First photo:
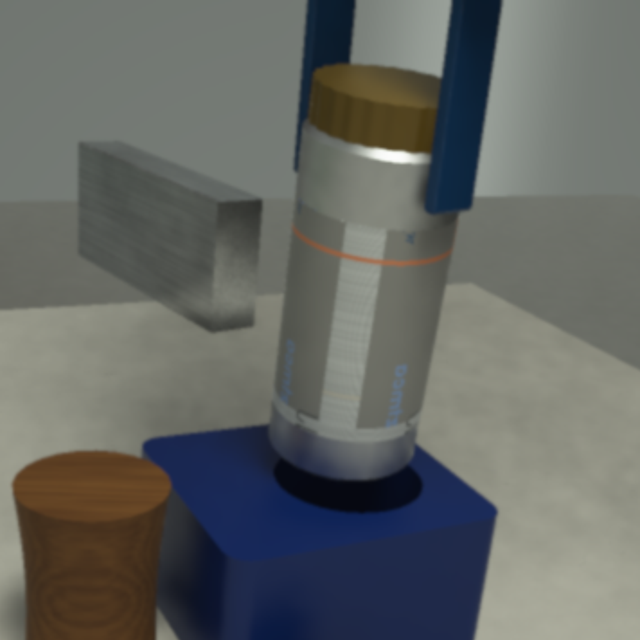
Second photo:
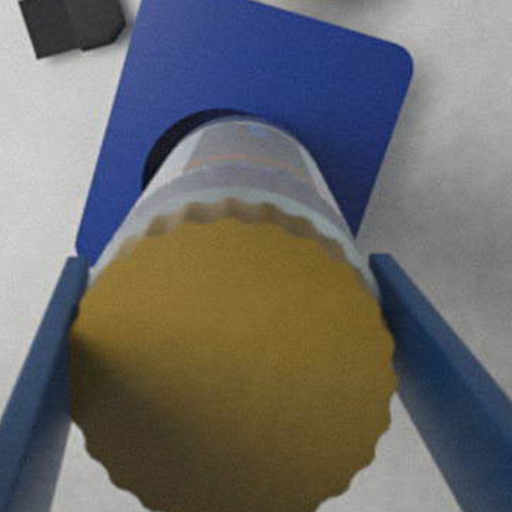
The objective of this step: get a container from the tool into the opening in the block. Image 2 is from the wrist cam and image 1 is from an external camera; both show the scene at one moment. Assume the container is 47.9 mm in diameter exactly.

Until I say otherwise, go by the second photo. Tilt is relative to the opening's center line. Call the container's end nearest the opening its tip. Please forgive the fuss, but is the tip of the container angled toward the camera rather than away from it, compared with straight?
No
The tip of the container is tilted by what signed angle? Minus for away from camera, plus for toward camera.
-5°
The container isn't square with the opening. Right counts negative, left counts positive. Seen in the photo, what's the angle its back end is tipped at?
5°
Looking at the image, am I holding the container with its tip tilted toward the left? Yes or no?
No
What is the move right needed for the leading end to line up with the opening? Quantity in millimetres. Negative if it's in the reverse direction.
-5
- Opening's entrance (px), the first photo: [348, 477]
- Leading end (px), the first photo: [340, 444]
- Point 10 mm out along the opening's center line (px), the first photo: [351, 449]
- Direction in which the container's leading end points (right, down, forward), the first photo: [-0.13, 0.85, 0.50]
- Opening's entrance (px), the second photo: [221, 186]
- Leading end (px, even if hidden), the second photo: [240, 195]
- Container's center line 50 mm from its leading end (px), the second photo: [237, 242]
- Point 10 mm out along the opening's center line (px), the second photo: [223, 195]
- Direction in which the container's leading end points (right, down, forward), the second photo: [0.06, -0.14, 0.99]
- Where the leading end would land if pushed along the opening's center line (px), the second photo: [237, 186]
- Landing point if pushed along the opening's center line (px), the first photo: [337, 471]
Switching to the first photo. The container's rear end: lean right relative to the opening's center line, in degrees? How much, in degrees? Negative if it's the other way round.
+2
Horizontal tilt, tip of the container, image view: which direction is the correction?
Right
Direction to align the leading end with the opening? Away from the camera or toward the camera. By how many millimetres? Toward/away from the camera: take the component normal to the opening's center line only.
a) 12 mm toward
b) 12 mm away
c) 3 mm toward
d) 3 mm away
c
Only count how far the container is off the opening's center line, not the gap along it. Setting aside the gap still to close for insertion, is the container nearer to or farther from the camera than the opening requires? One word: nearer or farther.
farther
